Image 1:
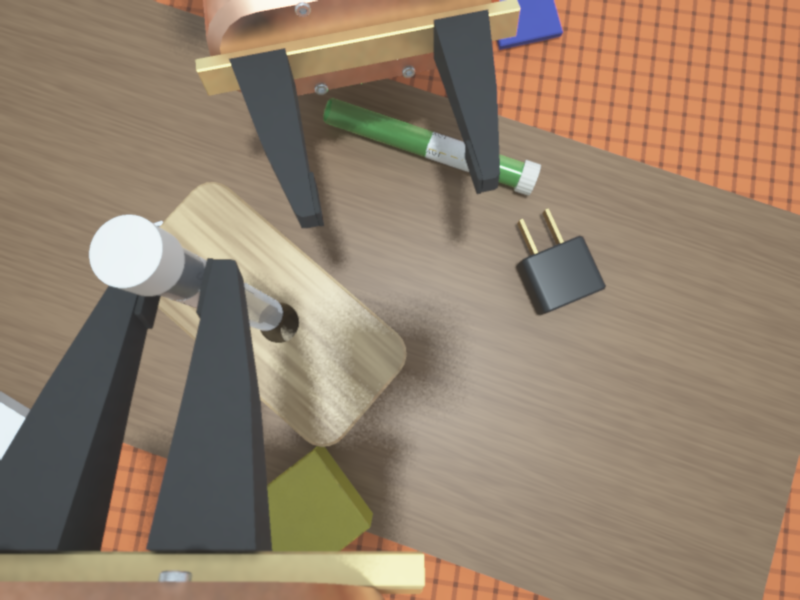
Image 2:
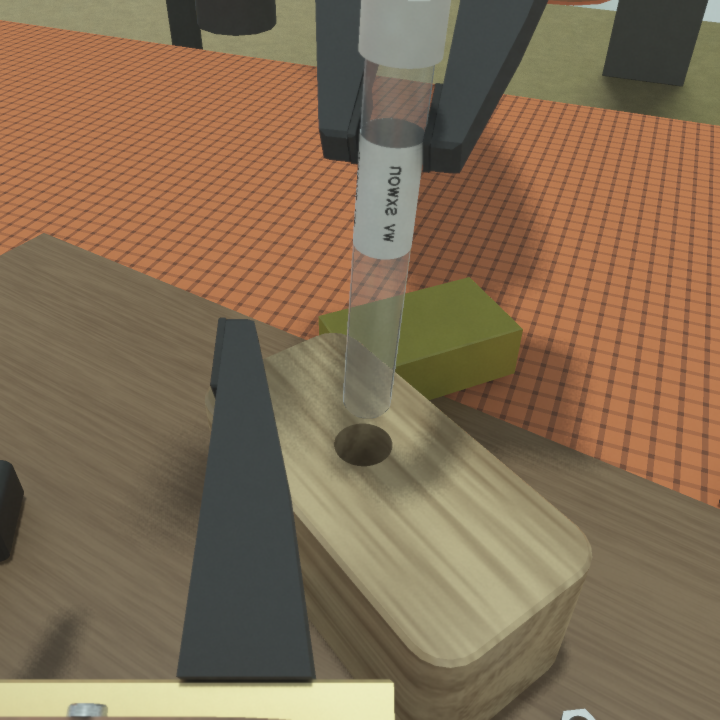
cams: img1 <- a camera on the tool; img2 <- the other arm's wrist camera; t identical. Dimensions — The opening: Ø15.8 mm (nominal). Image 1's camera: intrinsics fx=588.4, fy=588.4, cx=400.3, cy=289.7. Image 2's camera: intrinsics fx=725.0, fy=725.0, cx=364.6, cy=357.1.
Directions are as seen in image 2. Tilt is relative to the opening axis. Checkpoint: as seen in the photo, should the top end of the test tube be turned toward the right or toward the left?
left
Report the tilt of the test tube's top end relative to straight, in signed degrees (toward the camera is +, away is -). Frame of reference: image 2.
+3.0°
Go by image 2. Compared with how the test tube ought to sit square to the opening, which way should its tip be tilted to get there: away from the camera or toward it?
Toward it
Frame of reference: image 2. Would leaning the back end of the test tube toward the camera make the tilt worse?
Yes
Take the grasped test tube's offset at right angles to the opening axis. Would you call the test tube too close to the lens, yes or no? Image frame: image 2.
Yes
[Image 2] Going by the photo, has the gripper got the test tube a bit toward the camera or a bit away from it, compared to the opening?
A bit toward the camera, 2.0 mm.
